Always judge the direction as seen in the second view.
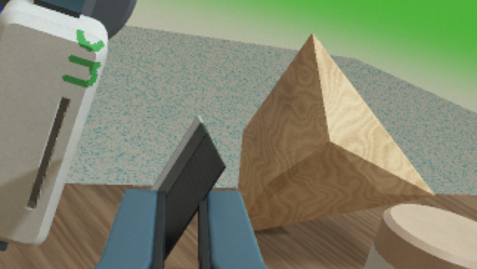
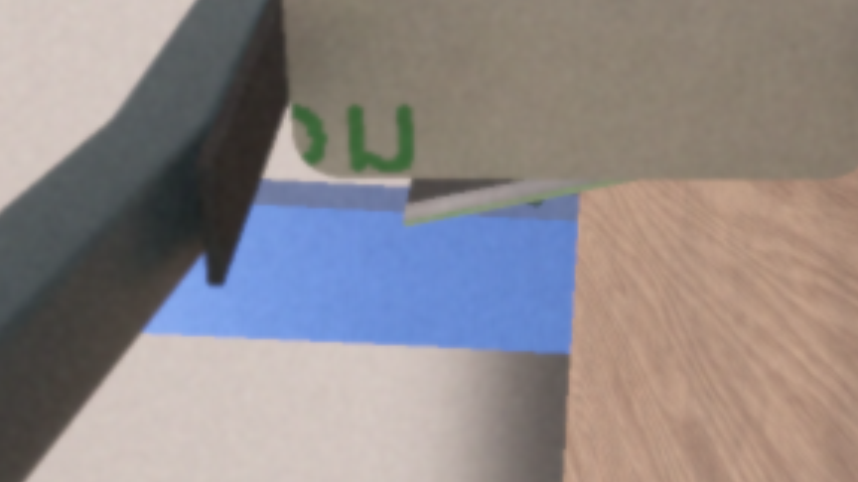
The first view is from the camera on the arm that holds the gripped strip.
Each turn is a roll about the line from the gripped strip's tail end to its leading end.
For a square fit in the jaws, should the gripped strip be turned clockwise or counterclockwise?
clockwise
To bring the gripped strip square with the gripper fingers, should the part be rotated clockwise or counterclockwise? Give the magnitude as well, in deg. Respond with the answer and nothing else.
31 degrees clockwise
